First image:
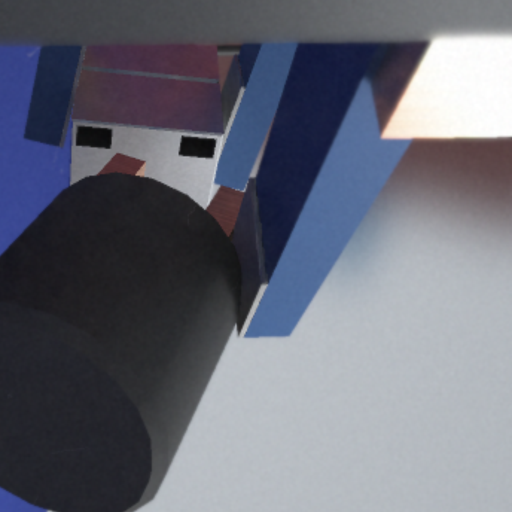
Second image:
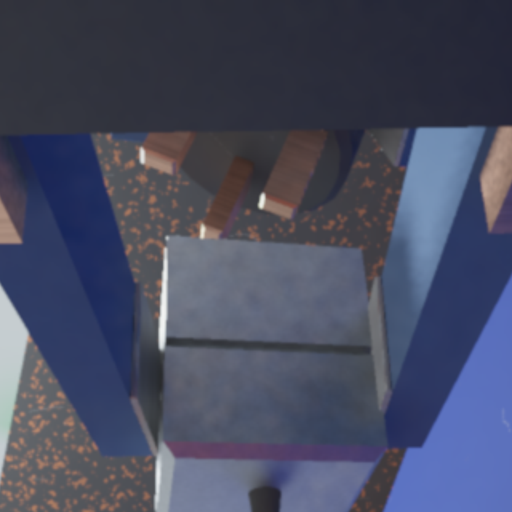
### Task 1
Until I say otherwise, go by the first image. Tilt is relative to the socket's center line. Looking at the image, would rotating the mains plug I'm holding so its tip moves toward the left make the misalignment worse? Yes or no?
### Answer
No

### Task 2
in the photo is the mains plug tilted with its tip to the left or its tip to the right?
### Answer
right

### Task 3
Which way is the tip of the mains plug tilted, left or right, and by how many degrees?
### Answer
Right, 20 degrees

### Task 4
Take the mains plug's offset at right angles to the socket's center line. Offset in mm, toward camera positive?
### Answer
0.9 mm

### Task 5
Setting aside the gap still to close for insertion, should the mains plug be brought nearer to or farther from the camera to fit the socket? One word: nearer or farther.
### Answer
farther

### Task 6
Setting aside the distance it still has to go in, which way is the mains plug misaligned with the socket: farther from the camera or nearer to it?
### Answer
Nearer

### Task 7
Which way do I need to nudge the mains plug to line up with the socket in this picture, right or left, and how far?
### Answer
Left, 7.4 mm

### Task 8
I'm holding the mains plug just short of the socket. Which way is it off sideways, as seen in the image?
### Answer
Right.

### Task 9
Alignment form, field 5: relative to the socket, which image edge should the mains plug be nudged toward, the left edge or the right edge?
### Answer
Left edge

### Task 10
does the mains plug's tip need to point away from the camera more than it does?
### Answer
no
